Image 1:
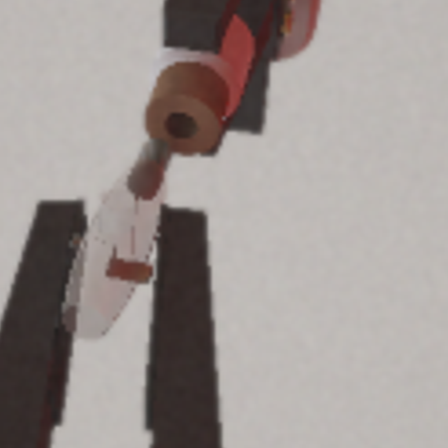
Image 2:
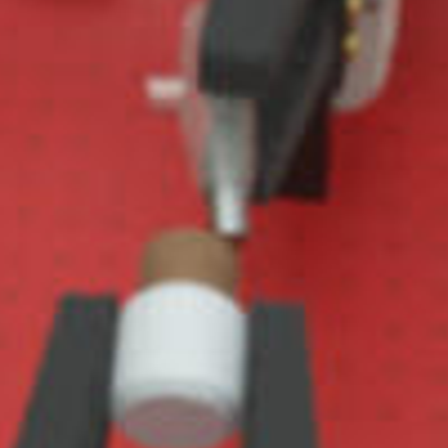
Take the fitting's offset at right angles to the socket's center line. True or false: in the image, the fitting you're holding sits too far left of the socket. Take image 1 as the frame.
True

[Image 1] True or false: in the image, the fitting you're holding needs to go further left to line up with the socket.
False

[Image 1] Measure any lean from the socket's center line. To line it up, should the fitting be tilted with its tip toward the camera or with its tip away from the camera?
Tilt it 7° with its tip toward the camera.

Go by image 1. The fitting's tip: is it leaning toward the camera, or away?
away

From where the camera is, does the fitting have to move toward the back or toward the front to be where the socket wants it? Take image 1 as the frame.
front

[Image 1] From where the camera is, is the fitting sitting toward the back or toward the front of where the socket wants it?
back

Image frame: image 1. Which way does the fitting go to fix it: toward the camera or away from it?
Toward the camera, 5.6 mm.
